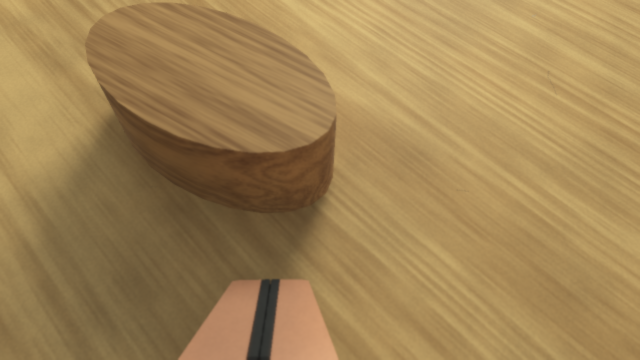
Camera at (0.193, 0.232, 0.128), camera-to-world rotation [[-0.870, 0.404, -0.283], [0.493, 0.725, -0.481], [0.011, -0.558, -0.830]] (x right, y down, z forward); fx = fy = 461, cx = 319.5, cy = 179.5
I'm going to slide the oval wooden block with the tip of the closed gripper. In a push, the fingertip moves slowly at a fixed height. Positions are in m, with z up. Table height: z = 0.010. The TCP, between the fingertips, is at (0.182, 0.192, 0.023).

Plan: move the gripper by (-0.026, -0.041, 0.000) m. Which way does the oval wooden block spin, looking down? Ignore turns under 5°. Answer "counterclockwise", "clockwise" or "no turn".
counterclockwise

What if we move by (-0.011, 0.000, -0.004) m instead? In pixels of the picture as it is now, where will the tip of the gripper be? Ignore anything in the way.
(310, 272)

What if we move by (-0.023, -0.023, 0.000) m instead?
(309, 176)

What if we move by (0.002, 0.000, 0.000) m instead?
(263, 289)

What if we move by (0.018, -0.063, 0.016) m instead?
(98, 95)
